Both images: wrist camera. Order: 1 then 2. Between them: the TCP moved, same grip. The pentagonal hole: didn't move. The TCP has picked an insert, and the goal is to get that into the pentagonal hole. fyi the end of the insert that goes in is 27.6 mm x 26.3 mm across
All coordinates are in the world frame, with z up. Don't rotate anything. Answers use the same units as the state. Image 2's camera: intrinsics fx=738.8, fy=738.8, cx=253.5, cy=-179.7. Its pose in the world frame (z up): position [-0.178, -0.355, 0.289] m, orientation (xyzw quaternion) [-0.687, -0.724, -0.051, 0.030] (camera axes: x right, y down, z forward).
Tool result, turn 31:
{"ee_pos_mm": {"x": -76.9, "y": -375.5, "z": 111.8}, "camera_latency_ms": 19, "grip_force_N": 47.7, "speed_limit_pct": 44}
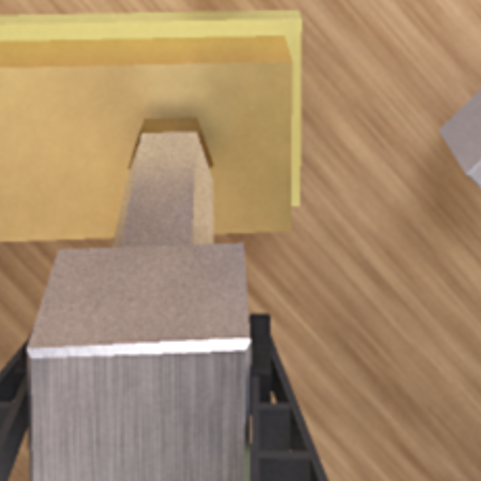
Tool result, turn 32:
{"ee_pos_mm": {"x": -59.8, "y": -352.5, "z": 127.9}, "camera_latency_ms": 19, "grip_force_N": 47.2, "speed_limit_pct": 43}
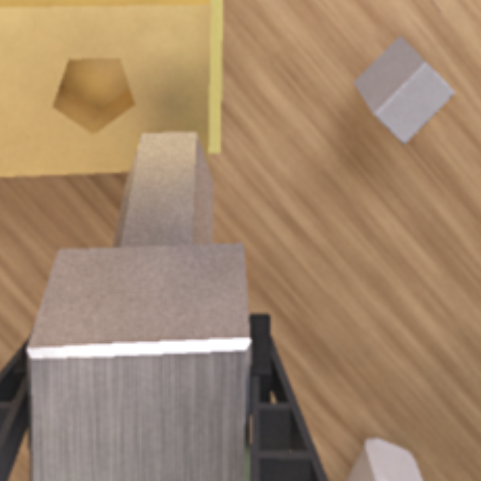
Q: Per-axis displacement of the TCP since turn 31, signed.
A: {"x": 17.1, "y": 23.0, "z": 16.1}
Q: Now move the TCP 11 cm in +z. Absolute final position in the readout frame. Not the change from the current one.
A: {"x": -59.8, "y": -352.5, "z": 237.9}
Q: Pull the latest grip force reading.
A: 47.2 N
